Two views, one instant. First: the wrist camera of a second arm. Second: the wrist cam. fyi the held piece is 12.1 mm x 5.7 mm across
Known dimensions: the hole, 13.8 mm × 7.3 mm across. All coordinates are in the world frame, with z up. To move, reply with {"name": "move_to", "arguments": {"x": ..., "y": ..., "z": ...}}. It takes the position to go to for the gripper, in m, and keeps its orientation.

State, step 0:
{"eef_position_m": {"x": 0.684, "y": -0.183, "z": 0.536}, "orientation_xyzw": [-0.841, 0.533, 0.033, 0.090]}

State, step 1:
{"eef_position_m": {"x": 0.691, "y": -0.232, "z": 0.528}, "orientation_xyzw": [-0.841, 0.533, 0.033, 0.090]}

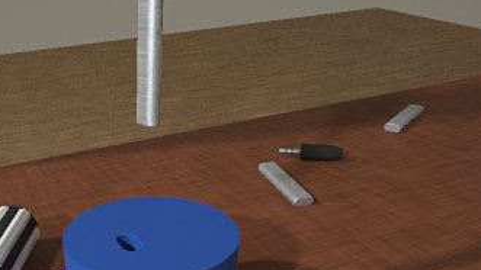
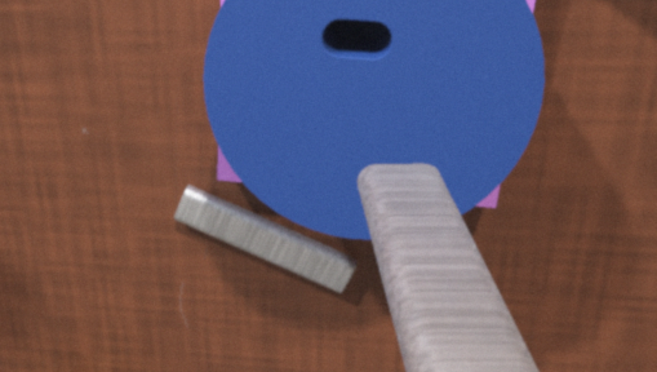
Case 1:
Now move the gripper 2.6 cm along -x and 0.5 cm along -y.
{"name": "move_to", "arguments": {"x": 0.665, "y": -0.237, "z": 0.528}}
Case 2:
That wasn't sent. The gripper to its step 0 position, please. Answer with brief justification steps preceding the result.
Now at {"x": 0.691, "y": -0.232, "z": 0.528}
Move by {"x": -0.007, "y": 0.049, "z": 0.008}
x: 0.691 - 0.007 = 0.684
y: -0.232 + 0.049 = -0.183
z: 0.528 + 0.008 = 0.536
Final answer: {"name": "move_to", "arguments": {"x": 0.684, "y": -0.183, "z": 0.536}}
